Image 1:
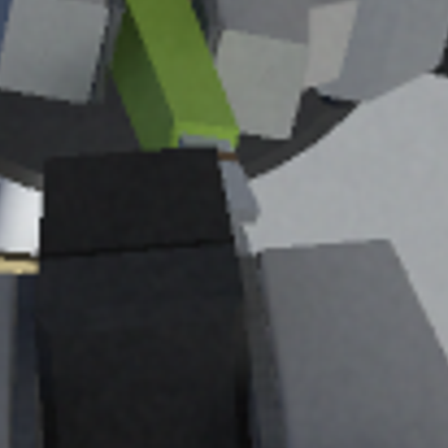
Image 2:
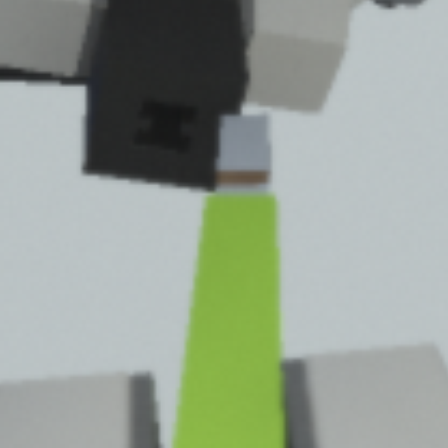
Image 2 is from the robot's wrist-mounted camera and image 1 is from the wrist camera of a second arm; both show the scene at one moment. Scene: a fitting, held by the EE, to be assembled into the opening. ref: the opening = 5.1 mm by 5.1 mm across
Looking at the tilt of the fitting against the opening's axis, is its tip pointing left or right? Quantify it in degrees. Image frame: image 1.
5.3 deg right

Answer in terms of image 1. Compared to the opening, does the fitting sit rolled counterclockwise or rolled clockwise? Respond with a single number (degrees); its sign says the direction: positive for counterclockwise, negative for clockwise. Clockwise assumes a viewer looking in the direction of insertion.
15.6

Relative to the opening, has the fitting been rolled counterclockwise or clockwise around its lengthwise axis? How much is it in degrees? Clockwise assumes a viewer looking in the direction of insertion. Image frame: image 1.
15.6 deg counterclockwise

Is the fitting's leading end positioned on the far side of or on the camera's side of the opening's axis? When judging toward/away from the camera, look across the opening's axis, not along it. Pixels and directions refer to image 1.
far side

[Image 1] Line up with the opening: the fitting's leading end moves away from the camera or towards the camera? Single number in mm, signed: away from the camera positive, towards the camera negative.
-2.2
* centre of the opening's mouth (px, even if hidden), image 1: (135, 229)
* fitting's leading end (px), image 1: (228, 232)
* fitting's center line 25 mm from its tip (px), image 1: (182, 116)
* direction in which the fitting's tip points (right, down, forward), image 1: [0.21, 0.22, -0.95]
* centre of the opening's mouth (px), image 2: (165, 127)
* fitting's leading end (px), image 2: (246, 133)
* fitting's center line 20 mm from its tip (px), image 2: (241, 263)
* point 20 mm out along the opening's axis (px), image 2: (170, 259)
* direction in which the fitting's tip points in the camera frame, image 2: [-0.02, -0.48, 0.88]
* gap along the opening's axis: 1.6 mm
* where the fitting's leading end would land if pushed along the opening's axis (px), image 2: (245, 124)
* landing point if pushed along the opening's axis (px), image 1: (229, 241)

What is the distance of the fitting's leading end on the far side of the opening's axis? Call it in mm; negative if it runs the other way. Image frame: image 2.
0.4
